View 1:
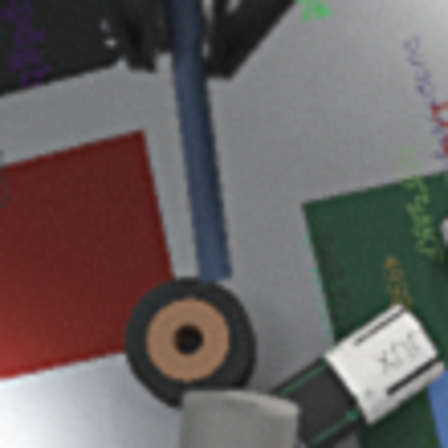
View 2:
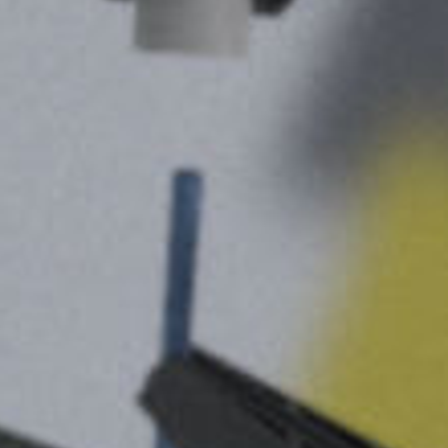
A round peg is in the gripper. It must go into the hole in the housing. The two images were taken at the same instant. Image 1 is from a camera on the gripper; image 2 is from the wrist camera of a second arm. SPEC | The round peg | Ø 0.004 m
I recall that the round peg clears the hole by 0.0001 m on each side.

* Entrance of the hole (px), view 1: (241, 402)
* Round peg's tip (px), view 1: (215, 280)
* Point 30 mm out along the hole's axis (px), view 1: (269, 156)
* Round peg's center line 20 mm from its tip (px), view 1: (194, 113)
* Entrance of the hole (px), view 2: (190, 55)
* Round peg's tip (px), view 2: (188, 173)
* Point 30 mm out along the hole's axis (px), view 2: (173, 302)
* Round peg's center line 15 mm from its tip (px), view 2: (180, 282)
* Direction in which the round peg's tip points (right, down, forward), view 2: [0.06, -0.90, -0.44]
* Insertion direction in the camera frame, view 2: [0.06, -0.97, -0.22]
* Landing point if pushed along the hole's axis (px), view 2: (196, 56)
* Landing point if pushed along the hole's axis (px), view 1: (202, 399)
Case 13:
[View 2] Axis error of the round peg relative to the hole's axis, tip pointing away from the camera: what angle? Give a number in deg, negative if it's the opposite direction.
-13.4
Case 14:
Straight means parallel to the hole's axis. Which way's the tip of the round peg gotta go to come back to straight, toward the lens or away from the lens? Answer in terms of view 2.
Away
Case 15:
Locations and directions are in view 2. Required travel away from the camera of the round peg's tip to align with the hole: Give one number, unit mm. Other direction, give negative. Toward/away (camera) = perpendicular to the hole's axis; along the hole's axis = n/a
-4.7
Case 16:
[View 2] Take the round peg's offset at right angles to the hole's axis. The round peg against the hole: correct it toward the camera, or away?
toward the camera
